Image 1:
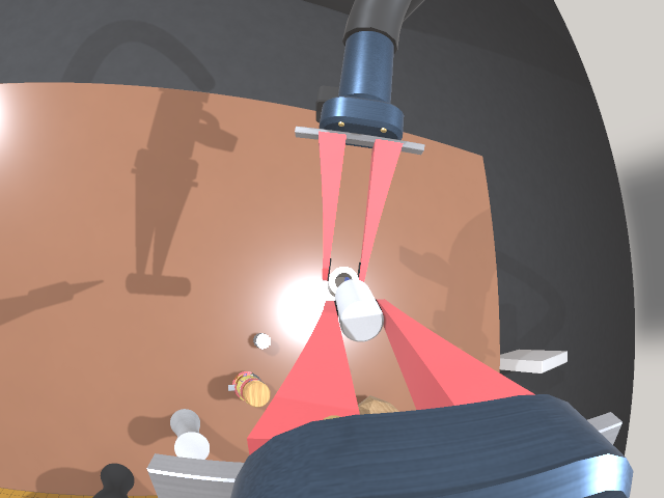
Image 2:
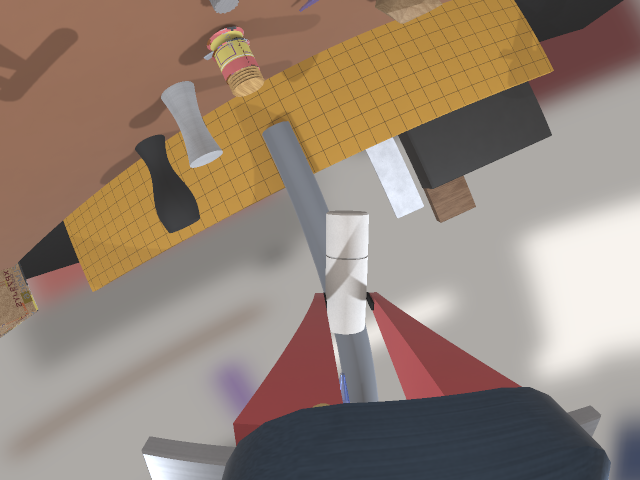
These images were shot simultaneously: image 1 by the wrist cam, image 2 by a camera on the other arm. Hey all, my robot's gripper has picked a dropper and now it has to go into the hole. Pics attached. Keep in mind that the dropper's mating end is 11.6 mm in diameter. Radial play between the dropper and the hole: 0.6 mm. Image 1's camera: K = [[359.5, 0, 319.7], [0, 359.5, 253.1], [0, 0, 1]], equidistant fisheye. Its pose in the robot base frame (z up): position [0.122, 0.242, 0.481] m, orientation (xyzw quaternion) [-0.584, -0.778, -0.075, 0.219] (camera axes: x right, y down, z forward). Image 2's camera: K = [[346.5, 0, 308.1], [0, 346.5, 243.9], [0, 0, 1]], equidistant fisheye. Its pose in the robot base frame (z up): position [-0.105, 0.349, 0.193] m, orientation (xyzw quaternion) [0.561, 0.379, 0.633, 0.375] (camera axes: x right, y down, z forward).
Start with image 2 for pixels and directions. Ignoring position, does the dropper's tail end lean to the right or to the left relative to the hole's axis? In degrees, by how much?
right, 2°
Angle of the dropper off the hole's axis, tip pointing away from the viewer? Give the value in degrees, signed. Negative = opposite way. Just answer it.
-19
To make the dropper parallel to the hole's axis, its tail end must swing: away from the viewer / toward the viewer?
toward
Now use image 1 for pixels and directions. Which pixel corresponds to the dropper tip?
(346, 278)
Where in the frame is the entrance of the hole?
(343, 281)
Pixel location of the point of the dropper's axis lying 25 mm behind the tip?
(350, 289)
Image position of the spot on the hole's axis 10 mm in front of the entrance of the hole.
(344, 280)
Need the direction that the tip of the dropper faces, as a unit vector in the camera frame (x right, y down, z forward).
[-0.02, -0.18, 0.98]
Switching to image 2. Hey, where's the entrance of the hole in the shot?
(344, 326)
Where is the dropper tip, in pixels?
(342, 373)
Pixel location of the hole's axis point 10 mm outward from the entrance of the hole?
(344, 342)
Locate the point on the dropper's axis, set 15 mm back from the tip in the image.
(342, 389)
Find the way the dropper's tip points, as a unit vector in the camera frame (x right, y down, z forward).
[-0.06, -0.88, -0.47]
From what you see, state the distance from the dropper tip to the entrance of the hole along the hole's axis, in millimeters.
30 mm
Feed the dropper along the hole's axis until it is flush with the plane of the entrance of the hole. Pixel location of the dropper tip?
(344, 326)
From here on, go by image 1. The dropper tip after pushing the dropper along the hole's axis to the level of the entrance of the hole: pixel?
(343, 281)
